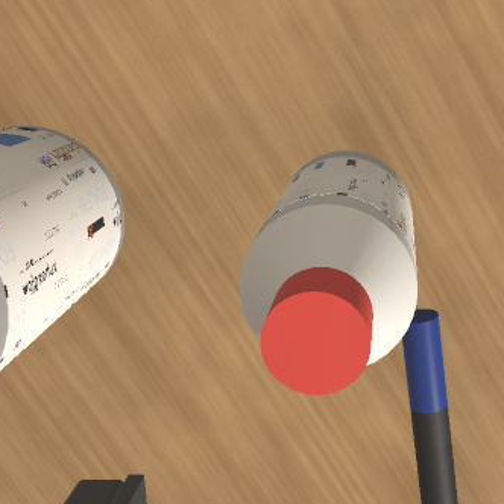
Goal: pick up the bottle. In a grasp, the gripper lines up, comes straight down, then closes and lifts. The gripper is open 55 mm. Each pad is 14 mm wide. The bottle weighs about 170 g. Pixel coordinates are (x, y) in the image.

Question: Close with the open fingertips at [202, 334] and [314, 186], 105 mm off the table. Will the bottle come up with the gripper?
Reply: No.
